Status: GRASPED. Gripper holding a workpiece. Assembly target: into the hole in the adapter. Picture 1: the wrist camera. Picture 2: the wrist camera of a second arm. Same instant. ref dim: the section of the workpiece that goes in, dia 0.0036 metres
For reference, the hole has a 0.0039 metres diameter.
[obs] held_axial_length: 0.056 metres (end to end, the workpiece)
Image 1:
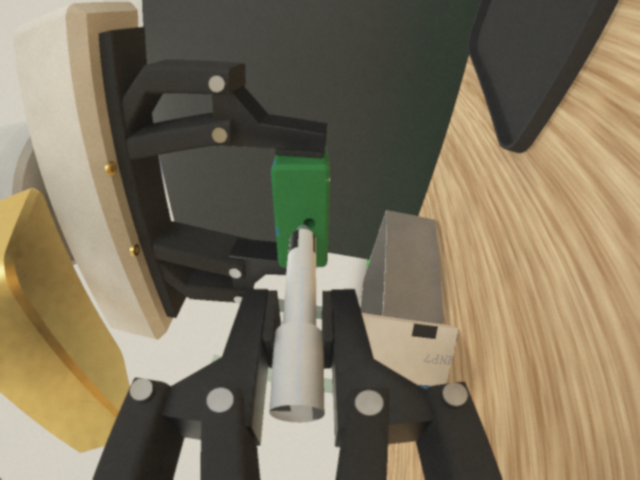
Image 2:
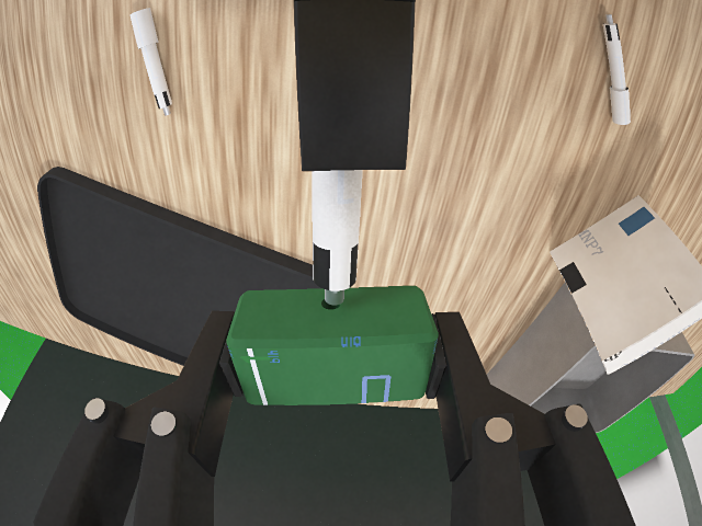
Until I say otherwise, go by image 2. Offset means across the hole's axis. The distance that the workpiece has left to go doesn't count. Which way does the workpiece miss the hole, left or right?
right
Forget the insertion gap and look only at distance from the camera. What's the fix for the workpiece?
Move it away from the camera.
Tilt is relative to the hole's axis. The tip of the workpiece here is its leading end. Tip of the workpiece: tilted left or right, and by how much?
Left by 3°
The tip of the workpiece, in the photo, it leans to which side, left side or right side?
left
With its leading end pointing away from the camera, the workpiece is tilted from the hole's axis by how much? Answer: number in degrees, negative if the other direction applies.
0
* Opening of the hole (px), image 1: [309, 223]
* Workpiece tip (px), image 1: [303, 229]
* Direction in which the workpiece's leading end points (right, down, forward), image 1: [-0.01, -0.63, 0.77]
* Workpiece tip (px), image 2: [334, 299]
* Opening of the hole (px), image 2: [331, 303]
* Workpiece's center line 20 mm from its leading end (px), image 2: [336, 196]
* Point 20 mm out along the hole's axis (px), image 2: [327, 205]
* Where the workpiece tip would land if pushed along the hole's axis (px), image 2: [334, 309]
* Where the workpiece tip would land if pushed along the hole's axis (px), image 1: [303, 225]
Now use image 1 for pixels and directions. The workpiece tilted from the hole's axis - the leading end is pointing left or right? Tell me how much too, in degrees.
0 deg
